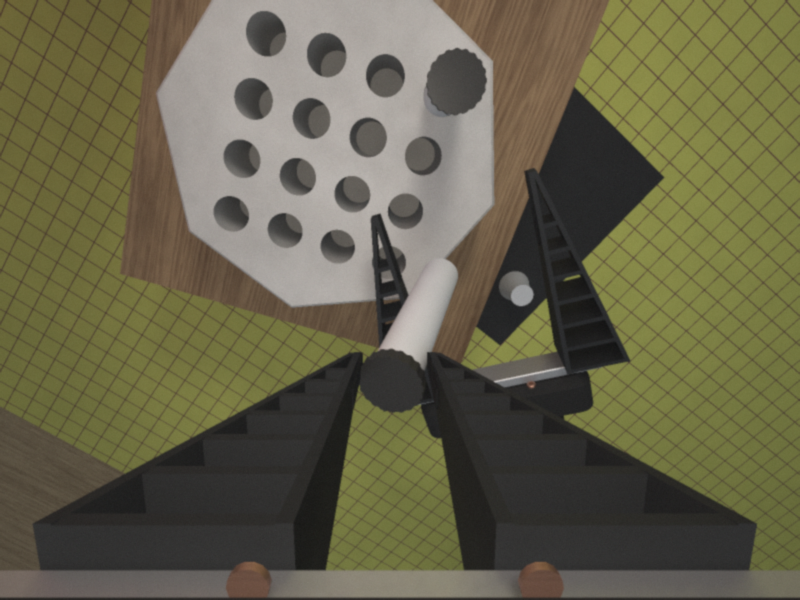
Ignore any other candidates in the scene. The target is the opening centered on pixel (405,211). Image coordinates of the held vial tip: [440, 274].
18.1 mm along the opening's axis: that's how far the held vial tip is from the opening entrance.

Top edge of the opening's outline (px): [405, 193]
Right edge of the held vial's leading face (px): [456, 275]
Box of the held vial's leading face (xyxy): [425, 259, 456, 288]
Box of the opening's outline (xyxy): [387, 193, 423, 229]
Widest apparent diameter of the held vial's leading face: 32 px
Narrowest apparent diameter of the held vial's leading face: 29 px
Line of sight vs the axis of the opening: 8°
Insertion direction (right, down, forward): [0.00, -0.34, 0.94]
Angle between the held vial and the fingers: 22°
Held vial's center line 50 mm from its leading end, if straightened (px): [451, 305]
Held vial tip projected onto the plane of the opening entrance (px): [437, 265]
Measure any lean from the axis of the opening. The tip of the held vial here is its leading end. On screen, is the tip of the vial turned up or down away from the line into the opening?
up
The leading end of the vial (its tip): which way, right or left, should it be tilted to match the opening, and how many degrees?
Left, 15°
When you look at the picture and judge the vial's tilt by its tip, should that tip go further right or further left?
The tip should go further left.
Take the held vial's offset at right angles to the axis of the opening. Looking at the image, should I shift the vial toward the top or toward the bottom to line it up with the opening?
Shift it toward the top of the image.
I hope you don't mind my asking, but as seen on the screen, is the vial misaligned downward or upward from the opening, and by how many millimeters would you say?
Downward, 31 mm
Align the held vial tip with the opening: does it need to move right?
No
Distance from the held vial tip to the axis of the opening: 36 mm
